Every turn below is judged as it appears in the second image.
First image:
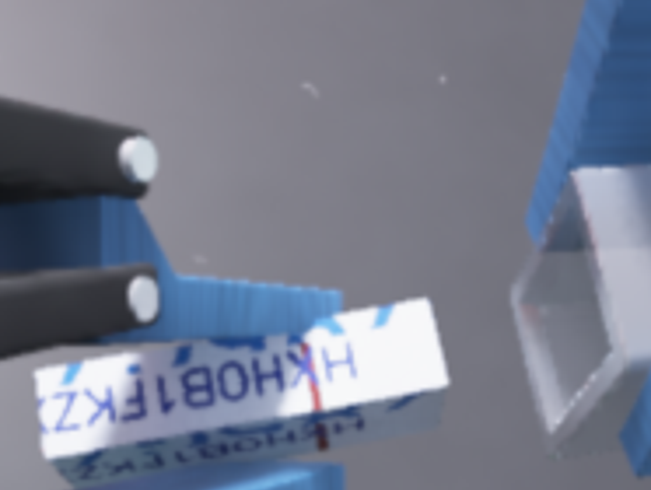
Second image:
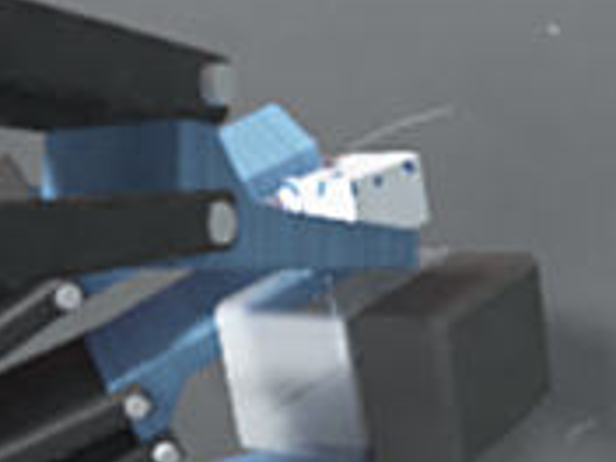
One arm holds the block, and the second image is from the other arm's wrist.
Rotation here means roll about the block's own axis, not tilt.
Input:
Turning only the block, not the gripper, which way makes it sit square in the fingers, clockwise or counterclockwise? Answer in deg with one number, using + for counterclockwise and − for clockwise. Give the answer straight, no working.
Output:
24.0
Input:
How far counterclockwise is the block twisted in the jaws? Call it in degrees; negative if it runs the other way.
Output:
-24.0
